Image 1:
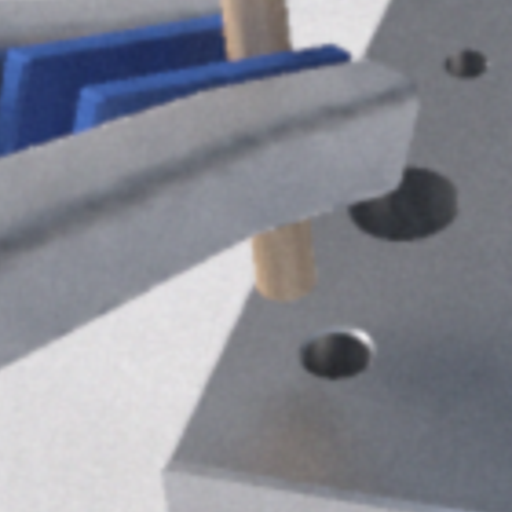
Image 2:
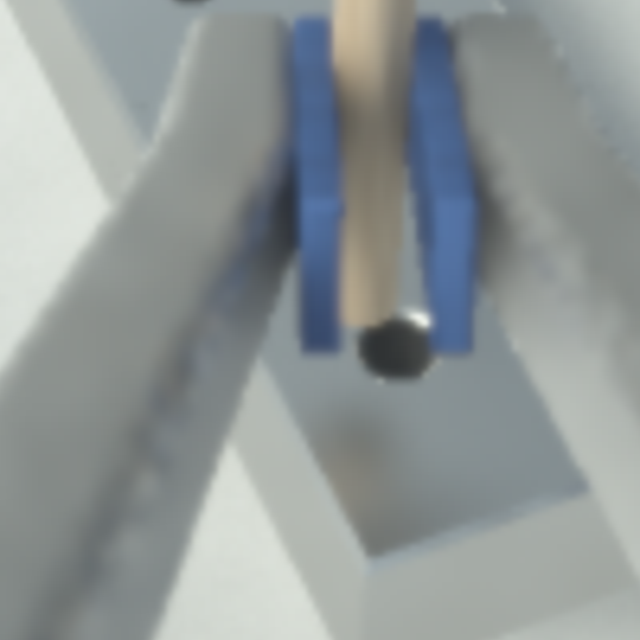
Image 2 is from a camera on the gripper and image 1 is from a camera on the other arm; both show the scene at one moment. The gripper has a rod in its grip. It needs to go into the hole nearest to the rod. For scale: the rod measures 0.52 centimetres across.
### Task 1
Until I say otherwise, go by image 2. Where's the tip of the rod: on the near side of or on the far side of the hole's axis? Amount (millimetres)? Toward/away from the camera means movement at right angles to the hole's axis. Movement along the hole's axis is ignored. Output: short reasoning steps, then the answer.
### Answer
Image 2: bottom at (362, 298), hole at (398, 345)
Image 1: bottom at (286, 280), hole at (336, 353)
Let g be the gap along the axis, d the offset away from image 2's camera, and s the offset to the right in image 2
s ≈ -2.8 mm
In image 2 it looks 3.1 mm out along the axis: 0.61 g + 0.79 d + 0.01 s = 3.1
In image 1 it looks -3.6 mm across the axis (right is positive): 0.75 d + 0.66 s = -3.6
Solving: g = 8.2 mm, d = -2.3 mm
So: near side, 2.3 mm
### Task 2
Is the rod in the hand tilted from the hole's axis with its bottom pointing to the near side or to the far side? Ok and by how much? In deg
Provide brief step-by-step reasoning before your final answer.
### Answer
Bottom at (362, 298)
20 mm back along its center line: (370, 109)
If it were straight, that would be at (370, 109)
The difference has a component of 0.0 px to the far side
At about 11.25 px/mm, that's 0.0 / 11.25 = 0.0 mm
Its rear end leans asin(0.0 / 20) = 0° that way
So: 0 deg
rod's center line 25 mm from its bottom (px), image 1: (259, 45)
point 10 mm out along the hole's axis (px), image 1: (327, 265)
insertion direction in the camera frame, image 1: [0.01, 0.65, 0.76]
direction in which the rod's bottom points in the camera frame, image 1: [0.01, 0.65, 0.76]
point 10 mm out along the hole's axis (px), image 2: (403, 259)
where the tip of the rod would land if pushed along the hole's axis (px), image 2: (359, 369)
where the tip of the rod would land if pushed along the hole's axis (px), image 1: (294, 352)
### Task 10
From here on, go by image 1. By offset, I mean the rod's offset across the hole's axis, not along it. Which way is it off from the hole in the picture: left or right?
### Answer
Left
